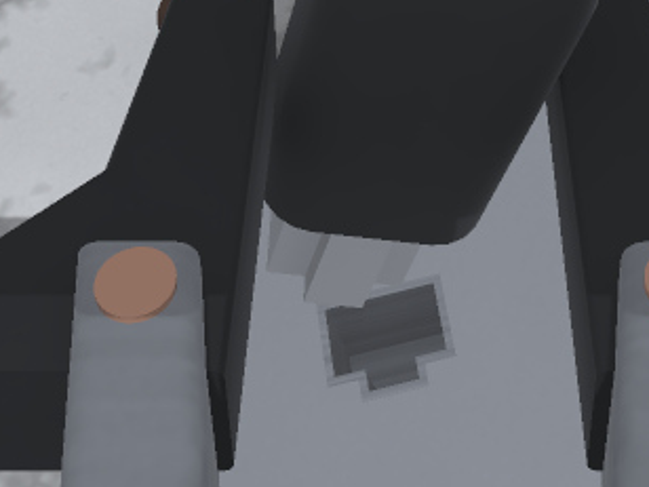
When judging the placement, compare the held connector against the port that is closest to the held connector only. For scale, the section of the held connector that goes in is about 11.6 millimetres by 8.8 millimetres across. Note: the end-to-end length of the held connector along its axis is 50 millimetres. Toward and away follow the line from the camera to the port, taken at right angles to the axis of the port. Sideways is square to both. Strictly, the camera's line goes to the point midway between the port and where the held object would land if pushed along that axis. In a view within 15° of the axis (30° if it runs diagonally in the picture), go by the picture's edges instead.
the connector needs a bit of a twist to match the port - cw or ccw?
ccw
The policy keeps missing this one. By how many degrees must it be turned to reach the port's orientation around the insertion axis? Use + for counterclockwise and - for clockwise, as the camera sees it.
11°
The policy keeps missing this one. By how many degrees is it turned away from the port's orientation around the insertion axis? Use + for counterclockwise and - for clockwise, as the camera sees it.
-11°
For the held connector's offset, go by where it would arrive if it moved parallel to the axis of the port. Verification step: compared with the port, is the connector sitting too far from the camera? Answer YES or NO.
NO
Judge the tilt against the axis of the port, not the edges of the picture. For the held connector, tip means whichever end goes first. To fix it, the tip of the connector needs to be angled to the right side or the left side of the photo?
It needs to be angled to the right side.
